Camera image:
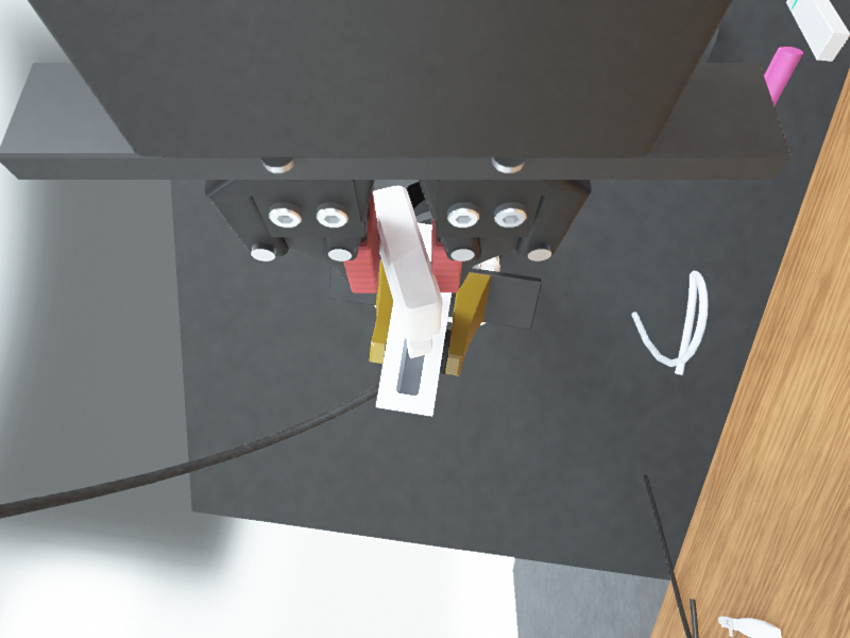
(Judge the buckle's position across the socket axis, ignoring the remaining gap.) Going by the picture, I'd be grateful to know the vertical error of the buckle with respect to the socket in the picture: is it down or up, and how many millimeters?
Up, 7.6 mm
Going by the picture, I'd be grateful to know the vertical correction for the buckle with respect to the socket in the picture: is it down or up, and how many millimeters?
Down, 7.6 mm
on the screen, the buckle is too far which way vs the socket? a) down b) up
b
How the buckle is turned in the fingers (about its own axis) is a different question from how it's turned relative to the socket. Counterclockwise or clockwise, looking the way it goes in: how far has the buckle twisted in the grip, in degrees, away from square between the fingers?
counterclockwise, 16 degrees
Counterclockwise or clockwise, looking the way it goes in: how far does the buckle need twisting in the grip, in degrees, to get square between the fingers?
clockwise, 16 degrees
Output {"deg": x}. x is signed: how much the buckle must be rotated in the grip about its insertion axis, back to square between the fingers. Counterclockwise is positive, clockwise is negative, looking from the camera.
{"deg": -16}
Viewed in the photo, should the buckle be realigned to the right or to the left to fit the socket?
Right
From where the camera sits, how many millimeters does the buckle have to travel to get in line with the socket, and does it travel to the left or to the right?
1.3 mm, to the right
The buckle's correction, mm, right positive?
1.3 mm
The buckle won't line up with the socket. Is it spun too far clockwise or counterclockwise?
It's spun 25° too far counterclockwise.
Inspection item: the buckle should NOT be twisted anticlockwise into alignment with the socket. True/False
True
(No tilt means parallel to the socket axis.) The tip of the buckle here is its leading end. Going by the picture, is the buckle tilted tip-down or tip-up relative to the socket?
tip-down
